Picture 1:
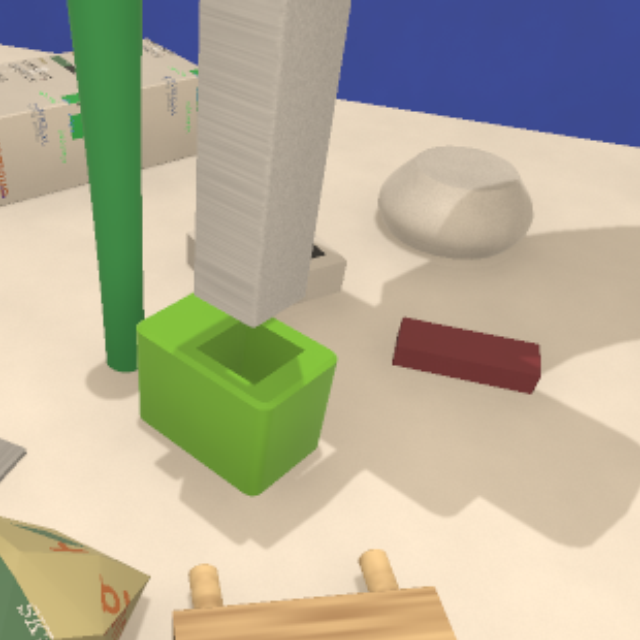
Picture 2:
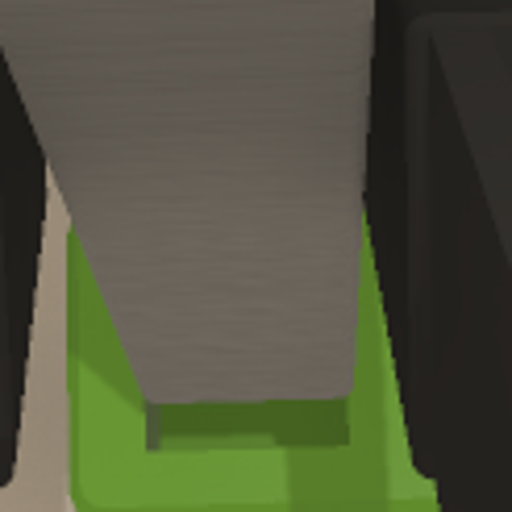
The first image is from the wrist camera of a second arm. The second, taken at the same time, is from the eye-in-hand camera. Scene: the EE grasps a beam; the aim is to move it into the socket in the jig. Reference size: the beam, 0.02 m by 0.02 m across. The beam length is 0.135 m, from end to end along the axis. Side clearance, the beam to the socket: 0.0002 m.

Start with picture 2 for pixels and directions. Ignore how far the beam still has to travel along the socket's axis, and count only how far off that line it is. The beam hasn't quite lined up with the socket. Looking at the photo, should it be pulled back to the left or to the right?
It should be pulled back to the left.
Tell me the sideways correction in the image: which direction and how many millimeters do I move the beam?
Left, 0.9 mm
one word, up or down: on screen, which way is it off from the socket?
up
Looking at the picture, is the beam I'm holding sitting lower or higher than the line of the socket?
higher
